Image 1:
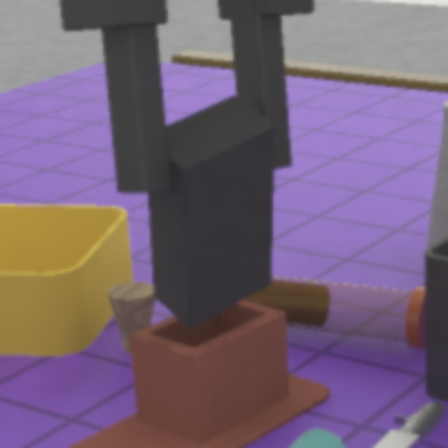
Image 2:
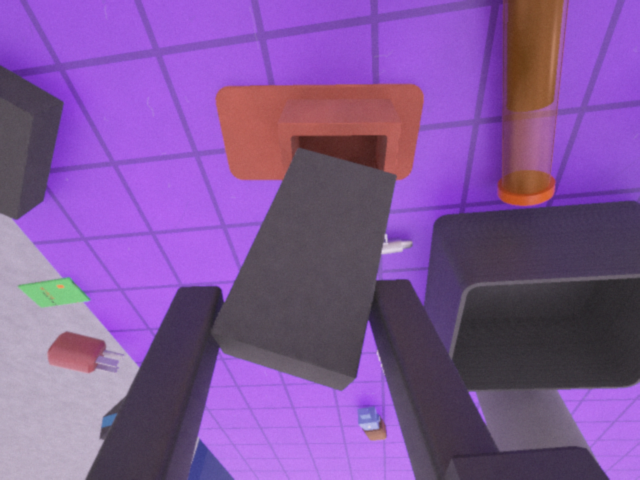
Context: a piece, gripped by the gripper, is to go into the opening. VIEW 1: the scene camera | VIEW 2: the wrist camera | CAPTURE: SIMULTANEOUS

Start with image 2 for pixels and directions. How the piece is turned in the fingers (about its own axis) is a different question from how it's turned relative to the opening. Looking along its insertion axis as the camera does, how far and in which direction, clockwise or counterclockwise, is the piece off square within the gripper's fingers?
It's 3° clockwise off square in the fingers.

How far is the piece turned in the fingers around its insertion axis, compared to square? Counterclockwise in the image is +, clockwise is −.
-3°

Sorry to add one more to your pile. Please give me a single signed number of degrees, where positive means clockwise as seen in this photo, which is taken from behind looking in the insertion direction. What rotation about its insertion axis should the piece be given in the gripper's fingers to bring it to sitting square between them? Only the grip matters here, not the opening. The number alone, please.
-3

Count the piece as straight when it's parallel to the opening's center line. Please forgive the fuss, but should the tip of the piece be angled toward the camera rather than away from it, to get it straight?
No

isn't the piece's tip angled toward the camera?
yes

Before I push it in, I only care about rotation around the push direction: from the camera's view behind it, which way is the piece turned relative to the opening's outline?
Clockwise

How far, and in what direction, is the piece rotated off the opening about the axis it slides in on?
10 degrees clockwise

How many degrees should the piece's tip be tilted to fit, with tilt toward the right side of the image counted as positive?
-15°

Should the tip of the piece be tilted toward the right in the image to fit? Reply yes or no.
no

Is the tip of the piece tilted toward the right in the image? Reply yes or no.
yes

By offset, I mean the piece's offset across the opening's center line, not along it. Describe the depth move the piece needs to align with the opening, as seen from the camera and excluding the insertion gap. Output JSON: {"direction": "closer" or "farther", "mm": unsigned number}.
{"direction": "closer", "mm": 2.4}

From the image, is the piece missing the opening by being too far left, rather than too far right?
No

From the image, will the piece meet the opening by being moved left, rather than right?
Yes

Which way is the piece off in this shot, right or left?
It's off to the right.
